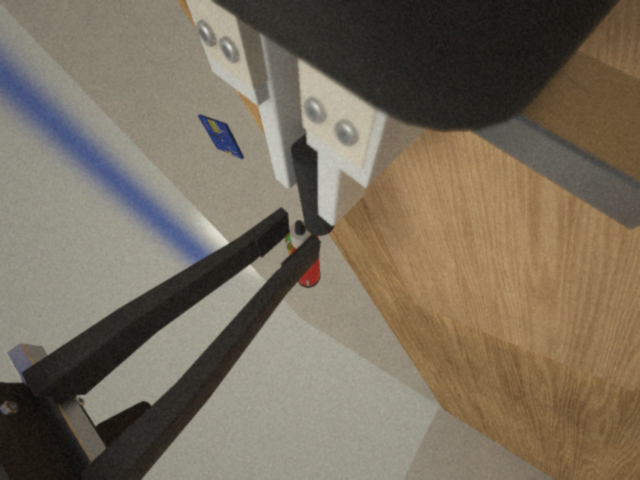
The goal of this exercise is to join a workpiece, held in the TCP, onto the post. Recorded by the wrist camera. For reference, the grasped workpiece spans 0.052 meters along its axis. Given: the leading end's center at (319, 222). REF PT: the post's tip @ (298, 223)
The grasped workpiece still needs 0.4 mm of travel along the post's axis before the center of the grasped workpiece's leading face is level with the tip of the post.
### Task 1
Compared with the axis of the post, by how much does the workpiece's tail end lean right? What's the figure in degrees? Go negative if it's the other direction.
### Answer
-1

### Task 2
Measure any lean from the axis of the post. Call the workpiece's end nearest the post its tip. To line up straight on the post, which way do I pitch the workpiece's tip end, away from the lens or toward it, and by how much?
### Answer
Away from the lens, 2°

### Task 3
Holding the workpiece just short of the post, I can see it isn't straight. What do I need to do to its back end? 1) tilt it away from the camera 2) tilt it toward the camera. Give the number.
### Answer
2

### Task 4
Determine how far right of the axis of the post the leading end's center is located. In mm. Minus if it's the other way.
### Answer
10.4

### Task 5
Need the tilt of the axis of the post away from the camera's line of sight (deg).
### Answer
26°

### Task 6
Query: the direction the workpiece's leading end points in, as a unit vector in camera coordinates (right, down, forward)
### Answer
[0.04, 0.42, 0.91]

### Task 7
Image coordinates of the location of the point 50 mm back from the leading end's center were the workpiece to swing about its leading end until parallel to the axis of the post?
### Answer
(318, 157)

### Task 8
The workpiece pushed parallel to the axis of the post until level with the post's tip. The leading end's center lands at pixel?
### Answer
(319, 222)
